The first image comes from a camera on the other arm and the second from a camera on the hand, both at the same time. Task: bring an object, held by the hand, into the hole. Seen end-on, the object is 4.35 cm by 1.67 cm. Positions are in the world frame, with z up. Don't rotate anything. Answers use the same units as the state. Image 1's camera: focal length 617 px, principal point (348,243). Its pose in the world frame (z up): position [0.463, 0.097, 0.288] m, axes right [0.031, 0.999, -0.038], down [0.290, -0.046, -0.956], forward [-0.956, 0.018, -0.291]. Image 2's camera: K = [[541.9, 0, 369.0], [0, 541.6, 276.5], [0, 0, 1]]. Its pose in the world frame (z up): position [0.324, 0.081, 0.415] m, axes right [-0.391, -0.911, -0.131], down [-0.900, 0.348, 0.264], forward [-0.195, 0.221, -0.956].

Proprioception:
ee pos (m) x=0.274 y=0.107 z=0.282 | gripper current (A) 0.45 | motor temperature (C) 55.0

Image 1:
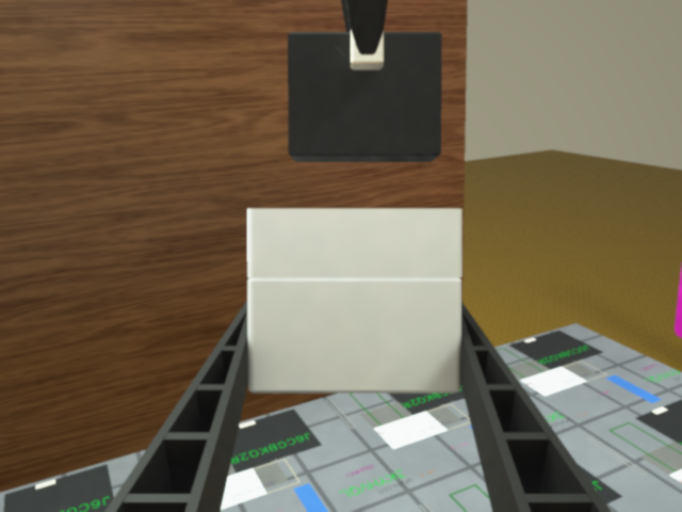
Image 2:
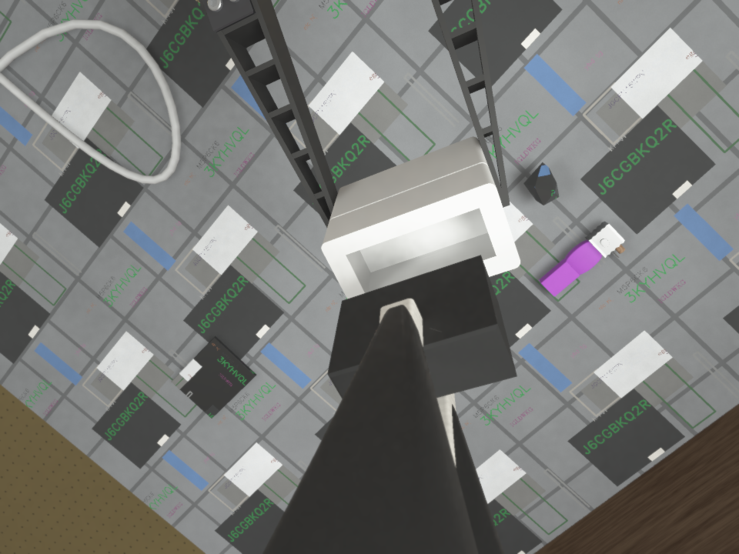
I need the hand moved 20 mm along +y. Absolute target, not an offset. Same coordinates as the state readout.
x=0.274 y=0.127 z=0.282
